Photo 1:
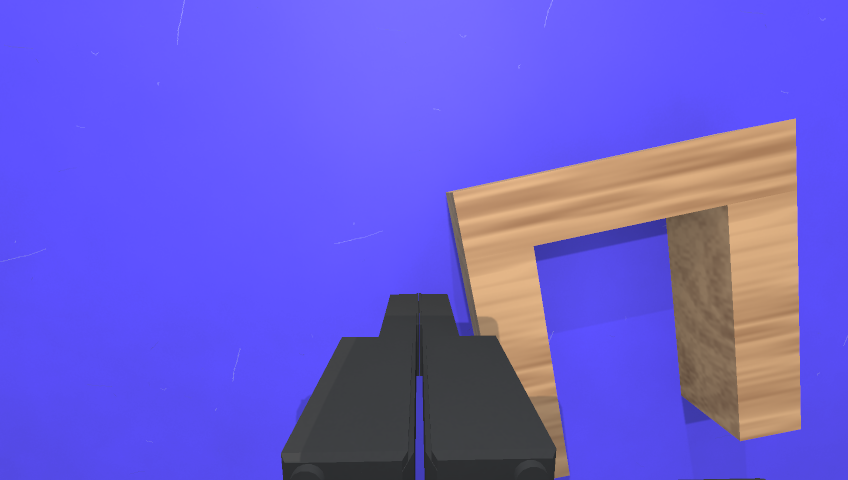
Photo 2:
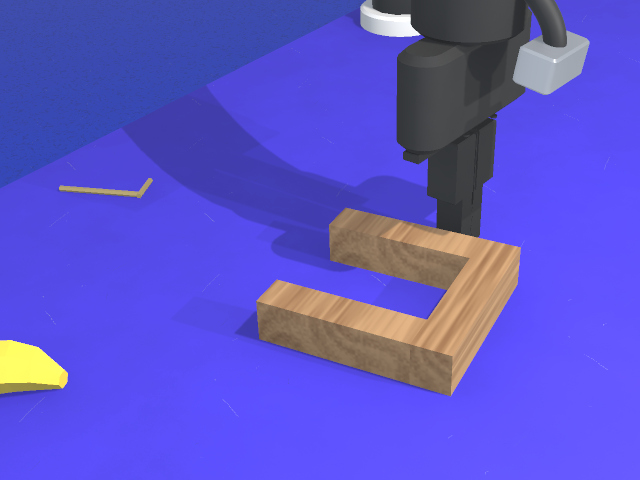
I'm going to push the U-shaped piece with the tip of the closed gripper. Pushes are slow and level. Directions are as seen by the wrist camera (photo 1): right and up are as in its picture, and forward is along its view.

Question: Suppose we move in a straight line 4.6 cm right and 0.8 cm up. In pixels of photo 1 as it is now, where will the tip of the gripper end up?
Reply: [519, 295]

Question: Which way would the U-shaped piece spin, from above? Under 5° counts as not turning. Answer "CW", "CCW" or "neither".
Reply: neither

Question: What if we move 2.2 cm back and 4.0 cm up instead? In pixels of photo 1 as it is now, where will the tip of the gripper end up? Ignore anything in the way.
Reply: [418, 224]

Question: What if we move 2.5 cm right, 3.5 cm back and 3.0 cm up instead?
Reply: [491, 250]
